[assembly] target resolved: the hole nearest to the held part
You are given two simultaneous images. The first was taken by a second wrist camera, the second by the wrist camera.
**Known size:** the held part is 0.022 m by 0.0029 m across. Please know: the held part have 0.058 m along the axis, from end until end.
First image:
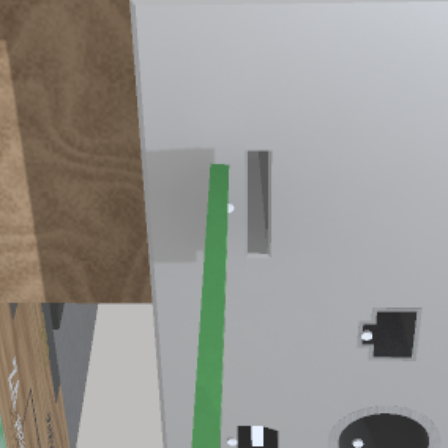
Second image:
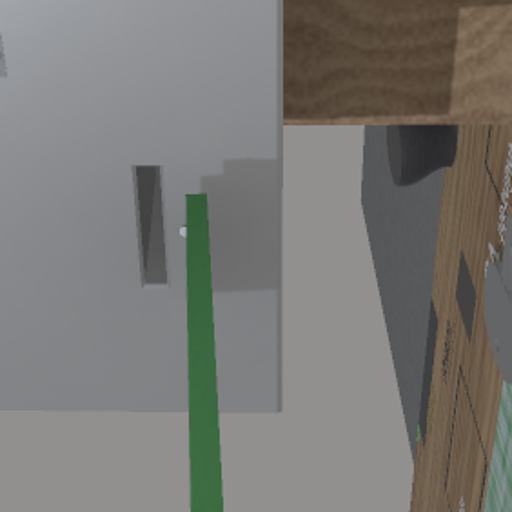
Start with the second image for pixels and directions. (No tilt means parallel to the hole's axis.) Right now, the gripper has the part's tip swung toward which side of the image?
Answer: Left

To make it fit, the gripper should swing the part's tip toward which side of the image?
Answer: Right

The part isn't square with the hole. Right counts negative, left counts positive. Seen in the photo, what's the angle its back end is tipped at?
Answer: -3°

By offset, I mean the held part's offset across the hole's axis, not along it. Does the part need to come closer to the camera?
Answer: Yes.

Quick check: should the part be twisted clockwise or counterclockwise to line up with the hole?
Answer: counterclockwise

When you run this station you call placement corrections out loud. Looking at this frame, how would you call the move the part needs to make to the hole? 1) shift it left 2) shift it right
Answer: 1

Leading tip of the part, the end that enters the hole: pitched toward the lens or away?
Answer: Away
